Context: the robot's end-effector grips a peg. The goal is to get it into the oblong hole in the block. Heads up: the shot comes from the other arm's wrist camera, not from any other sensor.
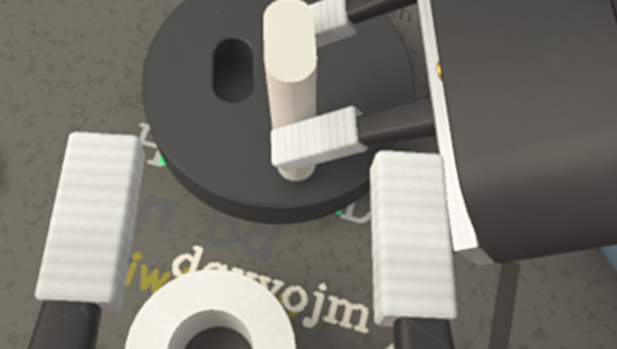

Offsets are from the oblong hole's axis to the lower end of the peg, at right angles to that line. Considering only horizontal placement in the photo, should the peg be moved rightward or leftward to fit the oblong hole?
It should be moved leftward.
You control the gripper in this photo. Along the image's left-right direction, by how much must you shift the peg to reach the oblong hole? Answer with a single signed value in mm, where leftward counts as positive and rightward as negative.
+21.8 mm
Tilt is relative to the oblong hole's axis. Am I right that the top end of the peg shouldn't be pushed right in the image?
No
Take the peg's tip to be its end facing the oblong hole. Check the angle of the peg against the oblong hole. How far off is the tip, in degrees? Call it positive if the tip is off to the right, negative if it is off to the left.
+3°
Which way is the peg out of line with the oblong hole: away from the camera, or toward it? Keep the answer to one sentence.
It is out of line toward the camera.
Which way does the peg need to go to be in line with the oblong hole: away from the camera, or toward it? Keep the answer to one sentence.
It needs to go away from the camera.
